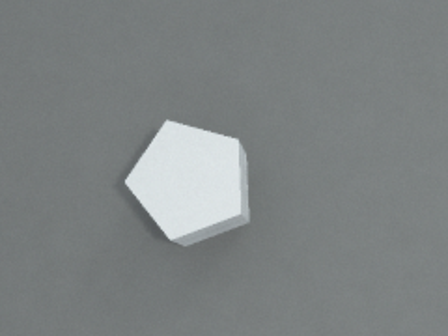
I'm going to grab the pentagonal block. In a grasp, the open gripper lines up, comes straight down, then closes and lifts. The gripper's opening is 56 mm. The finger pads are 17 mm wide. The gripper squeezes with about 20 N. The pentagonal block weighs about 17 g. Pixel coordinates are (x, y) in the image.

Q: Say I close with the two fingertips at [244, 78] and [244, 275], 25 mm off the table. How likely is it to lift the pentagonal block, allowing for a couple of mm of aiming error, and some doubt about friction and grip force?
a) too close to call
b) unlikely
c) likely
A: a
